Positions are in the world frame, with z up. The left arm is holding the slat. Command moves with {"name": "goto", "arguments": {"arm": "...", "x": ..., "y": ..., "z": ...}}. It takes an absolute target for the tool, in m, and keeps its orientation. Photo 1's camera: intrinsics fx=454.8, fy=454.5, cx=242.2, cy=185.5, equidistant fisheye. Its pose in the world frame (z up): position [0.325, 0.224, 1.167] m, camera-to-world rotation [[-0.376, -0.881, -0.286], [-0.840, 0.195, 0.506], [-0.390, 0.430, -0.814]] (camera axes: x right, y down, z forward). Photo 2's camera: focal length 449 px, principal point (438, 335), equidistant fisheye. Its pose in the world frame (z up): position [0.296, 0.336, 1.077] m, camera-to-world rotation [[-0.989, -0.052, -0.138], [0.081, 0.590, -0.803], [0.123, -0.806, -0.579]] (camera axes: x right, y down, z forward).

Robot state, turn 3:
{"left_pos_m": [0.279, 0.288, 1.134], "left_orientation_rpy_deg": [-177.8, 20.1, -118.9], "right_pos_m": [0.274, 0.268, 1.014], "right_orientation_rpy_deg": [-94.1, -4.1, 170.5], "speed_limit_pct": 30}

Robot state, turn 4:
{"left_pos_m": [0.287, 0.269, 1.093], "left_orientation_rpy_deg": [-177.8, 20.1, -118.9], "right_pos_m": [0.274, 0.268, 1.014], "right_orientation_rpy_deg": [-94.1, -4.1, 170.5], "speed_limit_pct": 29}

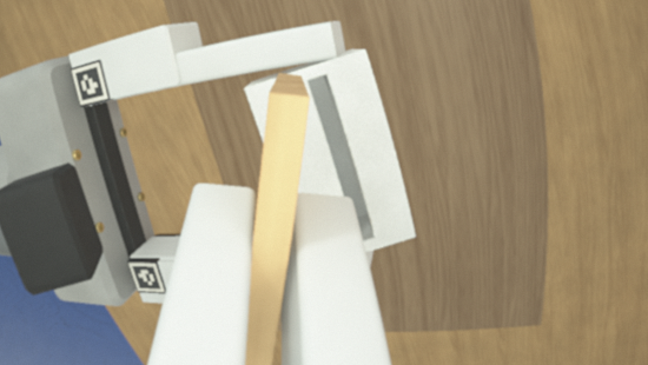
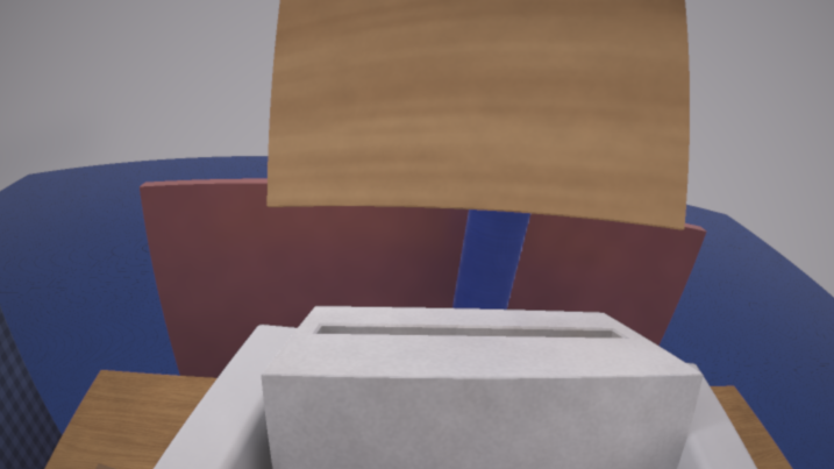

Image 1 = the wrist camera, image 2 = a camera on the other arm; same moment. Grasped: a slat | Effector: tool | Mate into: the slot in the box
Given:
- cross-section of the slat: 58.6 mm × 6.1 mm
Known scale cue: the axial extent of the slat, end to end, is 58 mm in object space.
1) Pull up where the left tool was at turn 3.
[0.279, 0.288, 1.134]

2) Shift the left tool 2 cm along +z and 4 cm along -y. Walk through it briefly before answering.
Now at [0.287, 0.269, 1.093]
Move by [0.000, -0.040, 0.020]
x: 0.287 + 0.000 = 0.287
y: 0.269 - 0.040 = 0.229
z: 1.093 + 0.020 = 1.113
Final answer: {"name": "goto", "arguments": {"arm": "left", "x": 0.287, "y": 0.229, "z": 1.113}}

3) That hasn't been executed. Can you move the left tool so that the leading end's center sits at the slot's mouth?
{"name": "goto", "arguments": {"arm": "left", "x": 0.277, "y": 0.258, "z": 1.066}}

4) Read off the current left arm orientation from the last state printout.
[-177.8, 20.1, -118.9]
